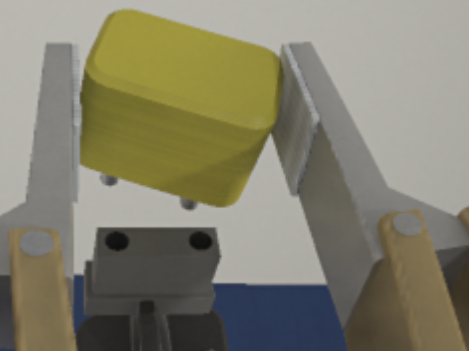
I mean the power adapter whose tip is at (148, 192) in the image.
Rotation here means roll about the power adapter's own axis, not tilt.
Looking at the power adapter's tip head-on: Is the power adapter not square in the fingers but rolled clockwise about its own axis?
no

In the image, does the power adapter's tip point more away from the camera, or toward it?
away

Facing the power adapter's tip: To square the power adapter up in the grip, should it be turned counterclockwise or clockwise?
clockwise
